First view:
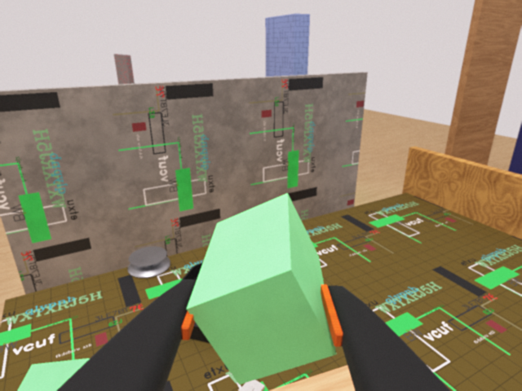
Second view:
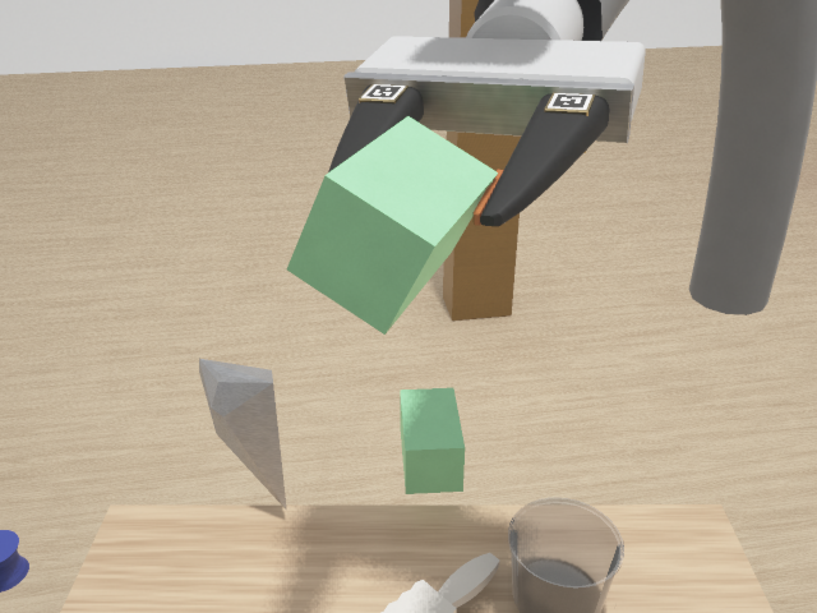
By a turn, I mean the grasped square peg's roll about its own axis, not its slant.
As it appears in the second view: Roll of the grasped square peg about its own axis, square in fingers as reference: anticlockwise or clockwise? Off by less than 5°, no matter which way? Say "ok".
Clockwise
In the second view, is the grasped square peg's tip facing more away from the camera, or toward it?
Toward
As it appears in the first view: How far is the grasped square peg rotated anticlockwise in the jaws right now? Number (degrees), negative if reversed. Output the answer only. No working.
28.2
